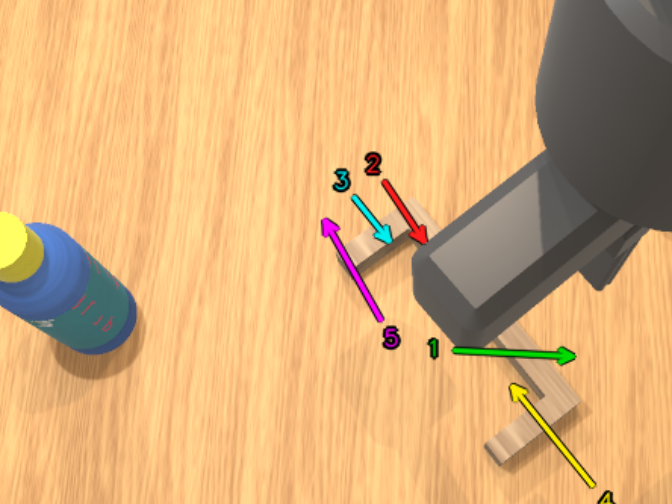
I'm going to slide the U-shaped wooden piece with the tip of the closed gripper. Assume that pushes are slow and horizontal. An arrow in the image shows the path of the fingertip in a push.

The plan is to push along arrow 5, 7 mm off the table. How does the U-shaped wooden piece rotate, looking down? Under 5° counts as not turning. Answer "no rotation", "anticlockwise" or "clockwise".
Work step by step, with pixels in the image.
The push goes from [380, 319] to [325, 221].
In the image, it goes mostly up.
The center of mass is at [470, 317].
The push's line passes left of the center of mass.
Pushing up, left of the center of mass, turns it clockwise.
Answer: clockwise
